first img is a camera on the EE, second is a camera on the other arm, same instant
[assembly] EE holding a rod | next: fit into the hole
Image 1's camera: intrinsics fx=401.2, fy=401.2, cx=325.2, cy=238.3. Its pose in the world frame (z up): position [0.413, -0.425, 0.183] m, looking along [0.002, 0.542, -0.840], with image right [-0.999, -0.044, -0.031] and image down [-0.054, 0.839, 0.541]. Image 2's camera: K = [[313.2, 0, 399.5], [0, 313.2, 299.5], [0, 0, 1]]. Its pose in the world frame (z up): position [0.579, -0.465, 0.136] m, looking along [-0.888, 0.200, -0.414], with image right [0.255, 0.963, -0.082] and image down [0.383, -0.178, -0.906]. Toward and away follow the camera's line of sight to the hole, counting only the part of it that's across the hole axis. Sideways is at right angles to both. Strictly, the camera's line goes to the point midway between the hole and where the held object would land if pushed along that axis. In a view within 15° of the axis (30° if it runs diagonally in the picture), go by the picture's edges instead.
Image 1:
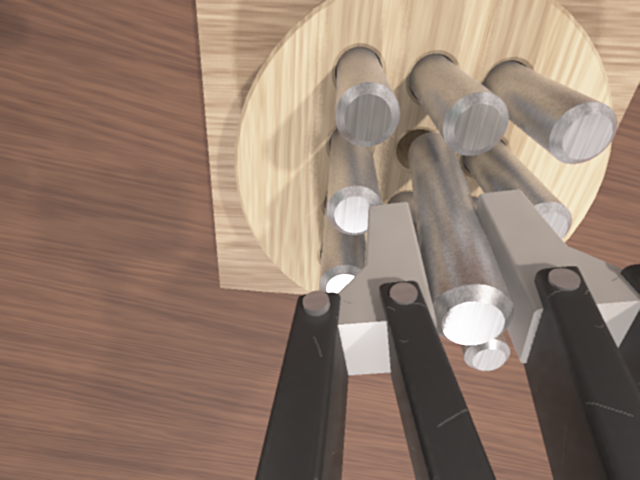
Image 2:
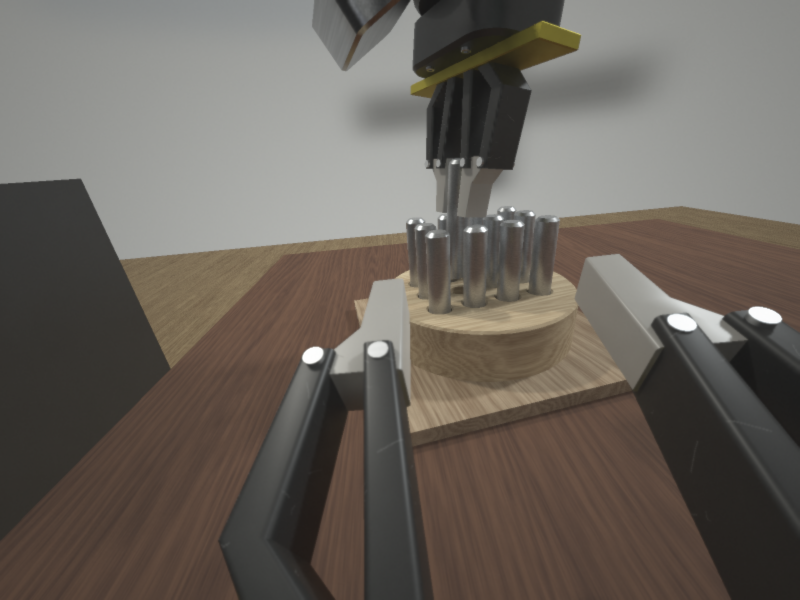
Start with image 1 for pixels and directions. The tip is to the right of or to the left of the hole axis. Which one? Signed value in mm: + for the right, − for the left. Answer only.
3.4

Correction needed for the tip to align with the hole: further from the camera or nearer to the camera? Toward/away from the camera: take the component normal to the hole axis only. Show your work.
Image 1: tip at (429, 151), hole at (418, 151)
Image 2: tip at (454, 277), hole at (460, 289)
Let g be the gap along the axis, d the offset away from image 1's camera, and s the offset to the right in image 1
s ≈ 3.4 mm
In image 1 it looks 1.7 mm out along the axis: 0.39 g + 0.92 d - 0.03 s = 1.7
In image 2 it looks 8.7 mm out along the axis: 0.92 g + 0.33 d + 0.21 s = 8.7
Solving: g = 9.4 mm, d = -2.0 mm
So: Further

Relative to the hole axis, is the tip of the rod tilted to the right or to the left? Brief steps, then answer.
Tip at (429, 151)
50 mm back along its center line: (450, 232)
If it were straight, that would be at (470, 229)
The difference has a component of 20.0 px to the left
At about 4.56 px/mm, that's 20.0 / 4.56 = 4.4 mm
Its rear end leans asin(4.4 / 50) = 5° that way, so its tip points to the right
So: Right
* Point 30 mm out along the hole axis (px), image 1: (434, 187)
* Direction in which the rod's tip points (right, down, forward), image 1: [0.12, -0.56, 0.82]
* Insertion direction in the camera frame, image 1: [0.03, -0.54, 0.84]
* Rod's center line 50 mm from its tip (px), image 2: (458, 207)
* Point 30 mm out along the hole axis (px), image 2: (459, 249)
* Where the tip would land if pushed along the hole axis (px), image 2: (454, 289)
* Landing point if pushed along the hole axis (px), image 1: (424, 141)

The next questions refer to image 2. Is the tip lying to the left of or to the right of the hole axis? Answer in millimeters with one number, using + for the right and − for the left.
-4.0

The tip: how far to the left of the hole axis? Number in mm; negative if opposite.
4.0
